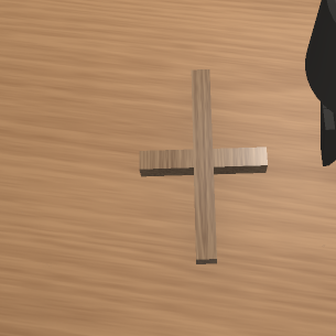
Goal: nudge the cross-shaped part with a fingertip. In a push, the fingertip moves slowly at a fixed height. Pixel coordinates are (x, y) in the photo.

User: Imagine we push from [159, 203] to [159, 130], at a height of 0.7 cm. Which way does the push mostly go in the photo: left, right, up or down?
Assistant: up

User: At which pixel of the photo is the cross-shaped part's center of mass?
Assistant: [203, 161]

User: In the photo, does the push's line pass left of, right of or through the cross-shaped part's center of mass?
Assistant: Left of it

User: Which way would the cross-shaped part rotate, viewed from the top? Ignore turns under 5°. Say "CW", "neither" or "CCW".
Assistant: CW
